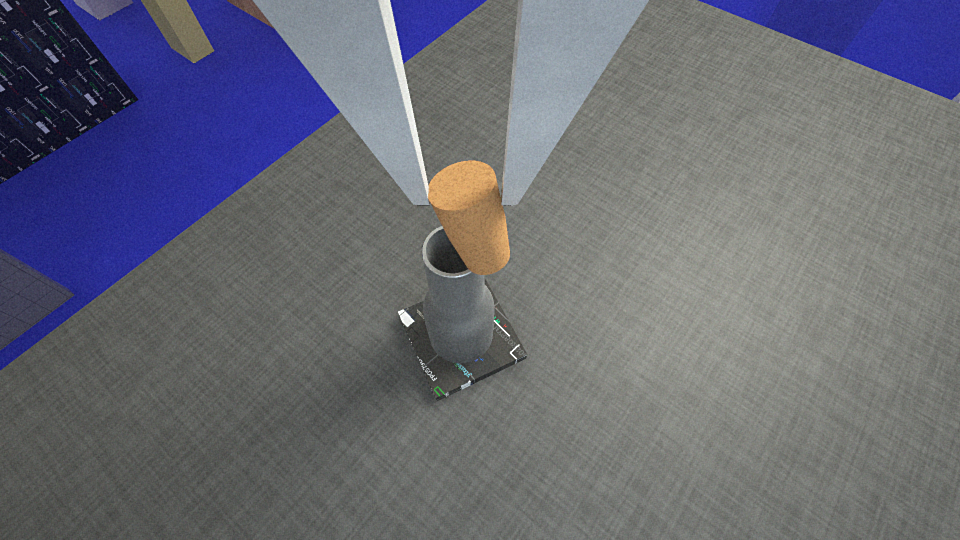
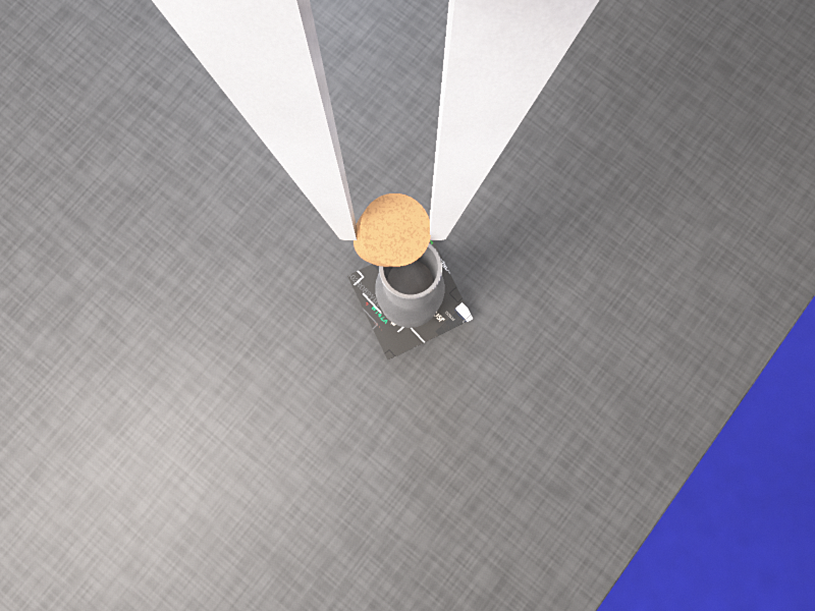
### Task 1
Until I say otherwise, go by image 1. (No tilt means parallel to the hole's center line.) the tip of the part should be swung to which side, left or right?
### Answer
left
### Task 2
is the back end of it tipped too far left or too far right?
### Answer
left
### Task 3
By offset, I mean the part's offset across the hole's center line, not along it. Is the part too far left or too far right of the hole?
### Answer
right
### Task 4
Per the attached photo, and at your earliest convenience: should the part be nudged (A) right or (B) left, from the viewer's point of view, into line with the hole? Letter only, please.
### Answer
B
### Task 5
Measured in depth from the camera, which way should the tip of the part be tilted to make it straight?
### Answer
Away from the camera
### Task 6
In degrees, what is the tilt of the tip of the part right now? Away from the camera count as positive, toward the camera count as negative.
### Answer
-9°
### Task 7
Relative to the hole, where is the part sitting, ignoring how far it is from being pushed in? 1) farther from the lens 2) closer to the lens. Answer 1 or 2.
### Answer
2
